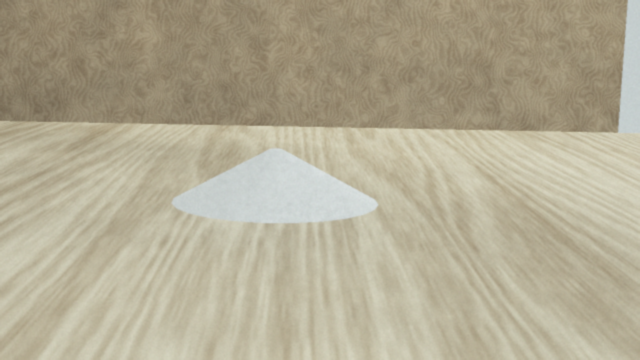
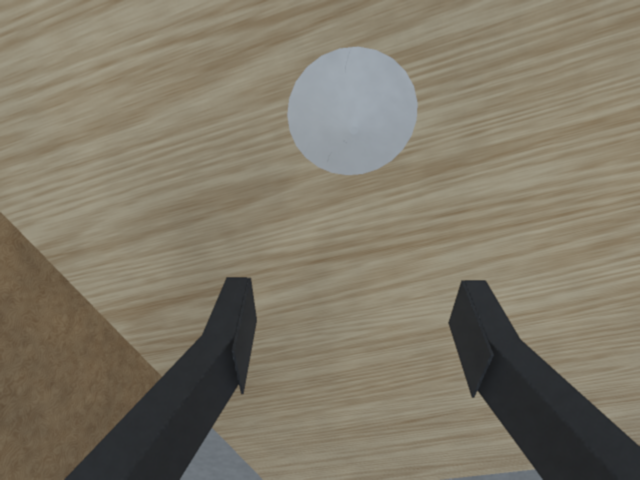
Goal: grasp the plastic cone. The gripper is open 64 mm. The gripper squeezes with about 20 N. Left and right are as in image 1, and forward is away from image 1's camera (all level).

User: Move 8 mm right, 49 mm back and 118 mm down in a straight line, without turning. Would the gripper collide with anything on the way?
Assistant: No.
